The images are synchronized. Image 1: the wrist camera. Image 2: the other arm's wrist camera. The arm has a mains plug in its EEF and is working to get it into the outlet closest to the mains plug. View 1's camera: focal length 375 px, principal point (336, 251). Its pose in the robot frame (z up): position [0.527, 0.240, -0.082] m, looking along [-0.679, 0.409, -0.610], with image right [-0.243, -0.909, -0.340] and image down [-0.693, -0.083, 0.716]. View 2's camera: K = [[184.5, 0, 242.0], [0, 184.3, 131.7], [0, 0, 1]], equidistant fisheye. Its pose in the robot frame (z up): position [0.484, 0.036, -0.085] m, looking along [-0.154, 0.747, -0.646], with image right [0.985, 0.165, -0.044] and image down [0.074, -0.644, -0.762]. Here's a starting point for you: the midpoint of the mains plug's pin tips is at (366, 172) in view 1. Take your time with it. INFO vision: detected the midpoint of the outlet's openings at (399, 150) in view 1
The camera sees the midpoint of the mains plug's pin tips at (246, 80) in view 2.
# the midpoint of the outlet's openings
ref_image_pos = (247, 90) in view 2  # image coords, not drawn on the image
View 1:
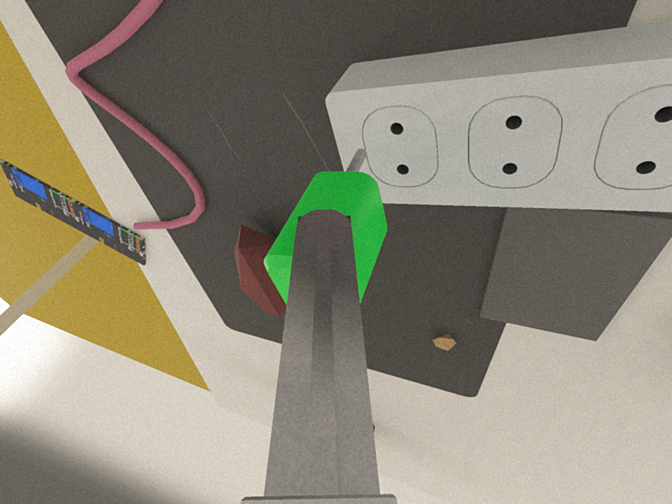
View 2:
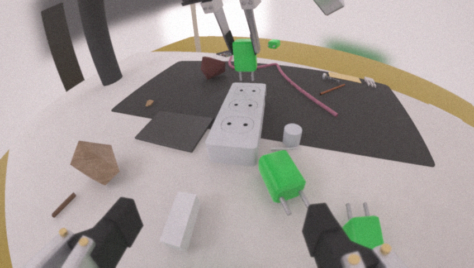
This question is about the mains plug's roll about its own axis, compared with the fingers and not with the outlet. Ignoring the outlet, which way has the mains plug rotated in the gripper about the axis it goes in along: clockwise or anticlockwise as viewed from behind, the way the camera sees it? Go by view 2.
anticlockwise
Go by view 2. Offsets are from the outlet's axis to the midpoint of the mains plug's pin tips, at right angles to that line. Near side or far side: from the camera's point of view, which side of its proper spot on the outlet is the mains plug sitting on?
Far side
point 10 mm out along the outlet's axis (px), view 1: (393, 163)
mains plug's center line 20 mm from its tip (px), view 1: (351, 204)
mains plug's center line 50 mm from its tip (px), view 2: (244, 49)
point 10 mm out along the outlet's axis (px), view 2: (247, 84)
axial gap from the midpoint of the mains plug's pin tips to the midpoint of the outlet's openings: 12 mm
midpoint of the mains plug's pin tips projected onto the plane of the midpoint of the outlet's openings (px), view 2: (247, 87)
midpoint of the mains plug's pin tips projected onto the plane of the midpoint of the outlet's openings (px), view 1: (374, 155)
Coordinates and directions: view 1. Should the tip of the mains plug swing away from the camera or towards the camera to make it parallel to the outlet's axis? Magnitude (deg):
away, 1°
